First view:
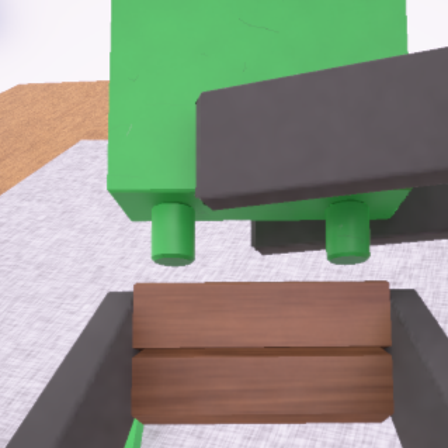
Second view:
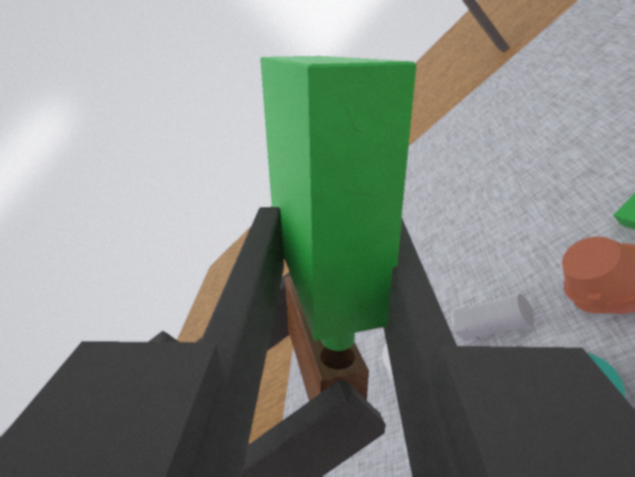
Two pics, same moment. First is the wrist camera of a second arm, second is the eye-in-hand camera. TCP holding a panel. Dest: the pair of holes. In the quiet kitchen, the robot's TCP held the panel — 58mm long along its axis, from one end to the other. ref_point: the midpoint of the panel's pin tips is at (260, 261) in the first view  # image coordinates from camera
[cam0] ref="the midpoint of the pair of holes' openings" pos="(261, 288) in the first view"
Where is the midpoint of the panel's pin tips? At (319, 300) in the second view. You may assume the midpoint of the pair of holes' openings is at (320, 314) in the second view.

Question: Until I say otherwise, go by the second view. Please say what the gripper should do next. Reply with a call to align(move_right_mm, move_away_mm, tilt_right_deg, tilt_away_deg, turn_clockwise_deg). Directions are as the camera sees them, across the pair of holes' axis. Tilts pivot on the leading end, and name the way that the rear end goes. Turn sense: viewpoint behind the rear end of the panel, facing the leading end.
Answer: align(0.1, -0.1, 0, 0, 0)
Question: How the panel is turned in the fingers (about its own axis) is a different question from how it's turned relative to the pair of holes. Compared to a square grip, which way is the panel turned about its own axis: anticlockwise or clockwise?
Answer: Anticlockwise
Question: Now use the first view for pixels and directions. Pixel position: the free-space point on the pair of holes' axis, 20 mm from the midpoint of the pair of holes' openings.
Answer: (260, 181)
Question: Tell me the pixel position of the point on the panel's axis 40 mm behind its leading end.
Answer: (258, 54)
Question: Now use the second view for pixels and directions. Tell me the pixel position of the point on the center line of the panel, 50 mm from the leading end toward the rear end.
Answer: (317, 103)
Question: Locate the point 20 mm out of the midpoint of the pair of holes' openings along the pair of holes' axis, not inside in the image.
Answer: (319, 251)
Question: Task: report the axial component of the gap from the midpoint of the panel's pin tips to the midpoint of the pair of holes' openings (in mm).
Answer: 4.9 mm
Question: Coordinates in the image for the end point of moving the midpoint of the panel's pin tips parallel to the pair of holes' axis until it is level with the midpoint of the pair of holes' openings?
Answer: (319, 314)
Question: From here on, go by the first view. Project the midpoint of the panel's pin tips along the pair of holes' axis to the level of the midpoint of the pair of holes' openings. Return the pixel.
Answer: (260, 288)
